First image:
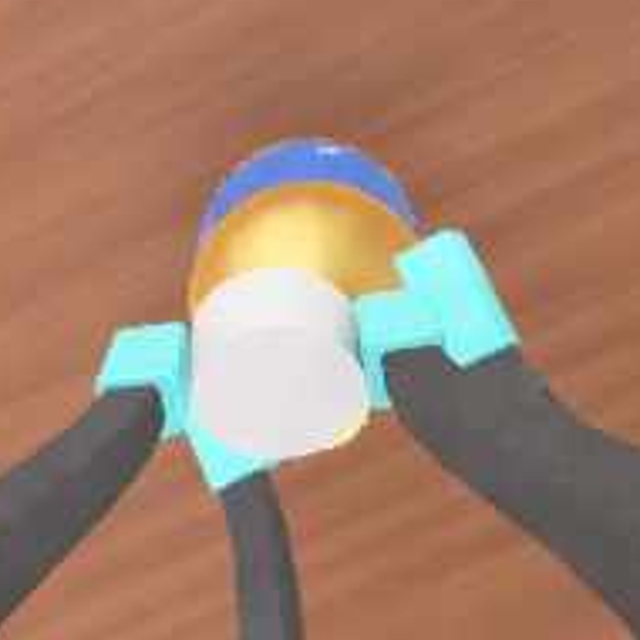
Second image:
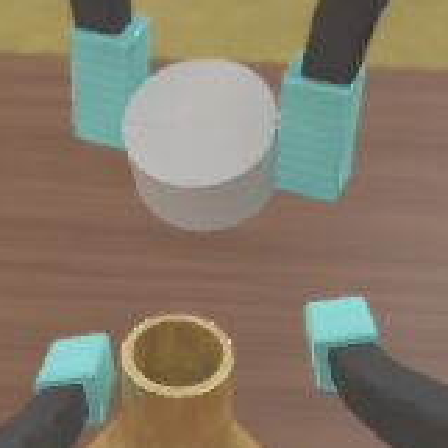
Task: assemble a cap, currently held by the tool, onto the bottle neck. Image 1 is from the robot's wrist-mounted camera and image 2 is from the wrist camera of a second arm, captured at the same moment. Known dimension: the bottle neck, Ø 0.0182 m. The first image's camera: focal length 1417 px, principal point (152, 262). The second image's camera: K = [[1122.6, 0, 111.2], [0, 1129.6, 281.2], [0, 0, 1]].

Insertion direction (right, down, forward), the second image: [0.02, 0.73, 0.68]
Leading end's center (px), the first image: (274, 333)
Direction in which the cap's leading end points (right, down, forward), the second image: [0.18, 0.46, 0.87]
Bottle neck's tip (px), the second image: (177, 352)
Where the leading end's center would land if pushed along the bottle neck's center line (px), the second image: (203, 272)
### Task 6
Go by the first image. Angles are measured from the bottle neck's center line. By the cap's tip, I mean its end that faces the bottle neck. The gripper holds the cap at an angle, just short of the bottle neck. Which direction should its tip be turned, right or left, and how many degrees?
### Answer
Right, 2 degrees
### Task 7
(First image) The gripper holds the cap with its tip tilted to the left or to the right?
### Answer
The tip is tilted to the left.
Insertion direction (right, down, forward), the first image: [0.10, -0.28, 0.96]
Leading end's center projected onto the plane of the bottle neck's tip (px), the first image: (276, 286)
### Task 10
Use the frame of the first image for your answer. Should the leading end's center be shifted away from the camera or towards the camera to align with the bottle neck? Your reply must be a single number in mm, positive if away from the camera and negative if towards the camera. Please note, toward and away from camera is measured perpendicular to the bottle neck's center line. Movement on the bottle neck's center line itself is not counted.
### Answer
18.7
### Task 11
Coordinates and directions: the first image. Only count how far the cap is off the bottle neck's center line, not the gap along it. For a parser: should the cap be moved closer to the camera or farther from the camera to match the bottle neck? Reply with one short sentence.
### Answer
It should be moved farther from the camera.
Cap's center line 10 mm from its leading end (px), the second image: (201, 131)
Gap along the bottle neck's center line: 22.7 mm
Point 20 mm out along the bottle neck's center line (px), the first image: (316, 449)
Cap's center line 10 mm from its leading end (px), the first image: (277, 380)
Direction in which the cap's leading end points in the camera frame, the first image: [0.04, -0.59, 0.80]
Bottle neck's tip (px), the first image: (314, 398)
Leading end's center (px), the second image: (207, 168)
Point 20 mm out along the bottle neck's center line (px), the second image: (179, 260)
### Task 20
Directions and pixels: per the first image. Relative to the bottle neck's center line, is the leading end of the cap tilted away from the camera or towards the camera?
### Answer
Towards
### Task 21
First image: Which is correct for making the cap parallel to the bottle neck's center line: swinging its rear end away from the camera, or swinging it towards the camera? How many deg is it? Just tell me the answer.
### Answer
Towards, 20°
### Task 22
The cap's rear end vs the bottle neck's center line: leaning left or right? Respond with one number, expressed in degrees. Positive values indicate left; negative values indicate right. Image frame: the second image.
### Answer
7
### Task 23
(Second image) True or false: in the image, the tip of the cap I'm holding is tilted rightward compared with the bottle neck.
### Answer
True
